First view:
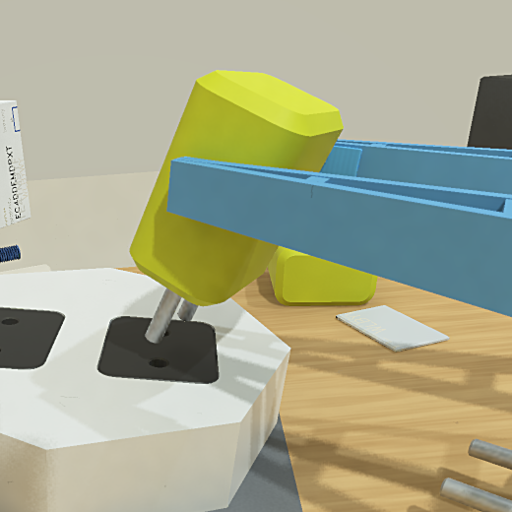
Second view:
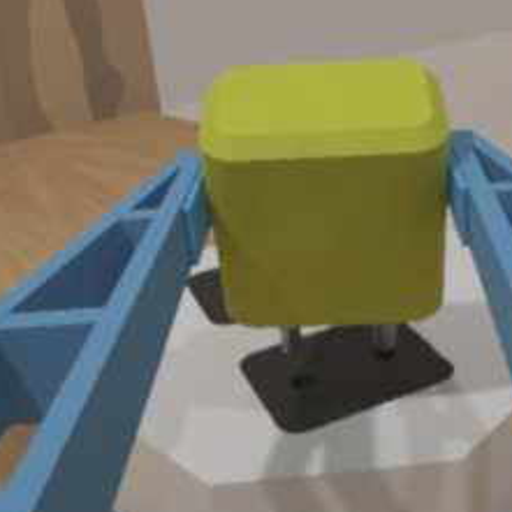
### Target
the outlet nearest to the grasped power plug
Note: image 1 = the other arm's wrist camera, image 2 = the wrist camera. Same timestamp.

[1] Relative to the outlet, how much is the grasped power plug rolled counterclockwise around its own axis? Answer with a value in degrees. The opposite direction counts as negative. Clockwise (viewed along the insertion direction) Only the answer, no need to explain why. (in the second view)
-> -25
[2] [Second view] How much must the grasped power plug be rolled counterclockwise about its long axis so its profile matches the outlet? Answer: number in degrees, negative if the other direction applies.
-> 25
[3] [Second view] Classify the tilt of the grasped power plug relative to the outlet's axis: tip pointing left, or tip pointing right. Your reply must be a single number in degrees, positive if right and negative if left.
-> -1
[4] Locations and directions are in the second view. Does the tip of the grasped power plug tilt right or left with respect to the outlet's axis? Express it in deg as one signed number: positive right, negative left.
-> -1
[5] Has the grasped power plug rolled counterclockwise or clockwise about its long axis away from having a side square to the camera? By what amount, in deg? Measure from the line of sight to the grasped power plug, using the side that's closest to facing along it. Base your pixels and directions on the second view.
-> 2° clockwise
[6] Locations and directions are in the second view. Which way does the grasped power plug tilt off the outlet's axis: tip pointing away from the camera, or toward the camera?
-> Away
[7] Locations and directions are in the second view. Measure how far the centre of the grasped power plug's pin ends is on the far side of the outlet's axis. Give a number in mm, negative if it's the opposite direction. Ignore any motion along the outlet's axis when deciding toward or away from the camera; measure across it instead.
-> -2.4
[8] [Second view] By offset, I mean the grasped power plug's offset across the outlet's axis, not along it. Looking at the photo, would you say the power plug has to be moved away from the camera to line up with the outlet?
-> Yes
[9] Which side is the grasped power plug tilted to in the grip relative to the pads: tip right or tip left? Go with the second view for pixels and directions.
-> Left
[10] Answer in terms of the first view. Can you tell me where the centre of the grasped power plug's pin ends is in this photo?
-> x=168, y=328
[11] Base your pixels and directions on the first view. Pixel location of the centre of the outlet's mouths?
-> x=160, y=346
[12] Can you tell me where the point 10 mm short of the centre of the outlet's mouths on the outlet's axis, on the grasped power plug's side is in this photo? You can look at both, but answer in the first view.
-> x=162, y=312
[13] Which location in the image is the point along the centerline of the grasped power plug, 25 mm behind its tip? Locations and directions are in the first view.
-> x=207, y=246
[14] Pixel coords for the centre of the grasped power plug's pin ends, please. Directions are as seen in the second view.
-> x=338, y=345
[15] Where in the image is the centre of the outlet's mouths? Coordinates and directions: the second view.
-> x=344, y=366
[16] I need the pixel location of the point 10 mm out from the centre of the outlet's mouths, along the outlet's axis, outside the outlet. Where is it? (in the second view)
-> x=339, y=322
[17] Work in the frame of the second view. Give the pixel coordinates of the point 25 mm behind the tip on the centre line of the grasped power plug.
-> x=332, y=257
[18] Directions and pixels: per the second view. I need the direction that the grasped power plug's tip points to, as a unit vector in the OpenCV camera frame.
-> [0.05, 0.85, 0.53]
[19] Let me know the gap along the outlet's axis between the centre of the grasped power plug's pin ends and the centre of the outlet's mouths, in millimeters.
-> 6.4
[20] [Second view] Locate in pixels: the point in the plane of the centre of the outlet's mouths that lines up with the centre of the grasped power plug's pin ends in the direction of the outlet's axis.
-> x=341, y=373
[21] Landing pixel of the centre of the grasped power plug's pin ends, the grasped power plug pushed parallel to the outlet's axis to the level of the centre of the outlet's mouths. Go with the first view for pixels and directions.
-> x=167, y=349
